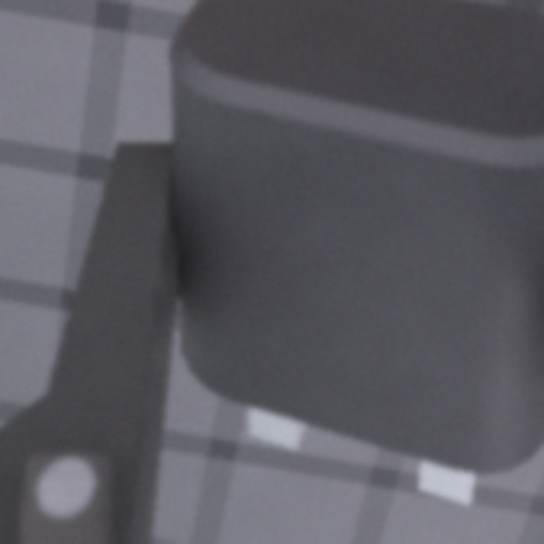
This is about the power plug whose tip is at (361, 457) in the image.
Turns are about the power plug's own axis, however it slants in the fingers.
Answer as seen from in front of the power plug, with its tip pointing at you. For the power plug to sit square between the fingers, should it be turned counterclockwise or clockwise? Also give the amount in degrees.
18° clockwise
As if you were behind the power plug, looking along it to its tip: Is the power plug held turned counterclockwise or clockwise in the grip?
clockwise
